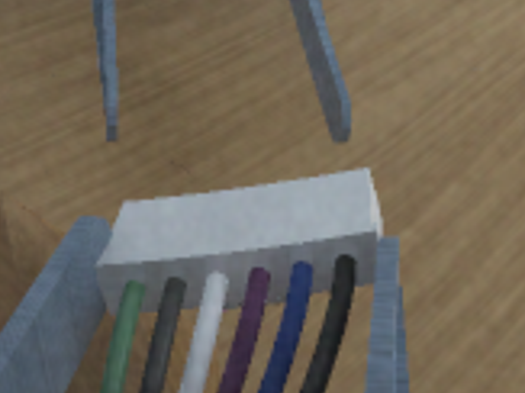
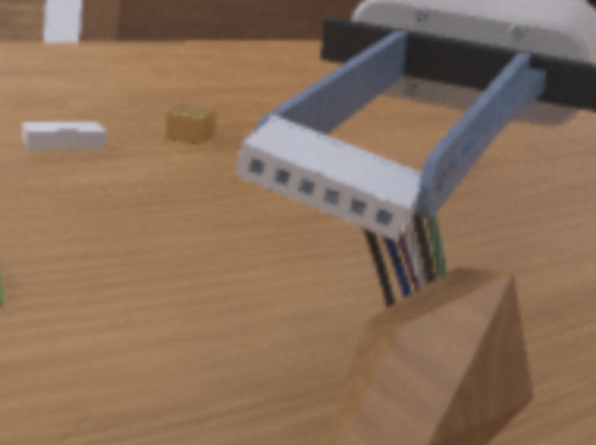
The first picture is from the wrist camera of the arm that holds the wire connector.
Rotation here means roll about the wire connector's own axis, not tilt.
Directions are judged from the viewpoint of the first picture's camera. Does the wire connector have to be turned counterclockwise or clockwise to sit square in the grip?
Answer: Clockwise
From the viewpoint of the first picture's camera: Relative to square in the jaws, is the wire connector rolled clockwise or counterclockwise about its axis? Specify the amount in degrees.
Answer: Counterclockwise, 11°
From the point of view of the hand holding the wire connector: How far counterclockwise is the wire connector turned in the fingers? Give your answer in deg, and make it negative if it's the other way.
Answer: 11
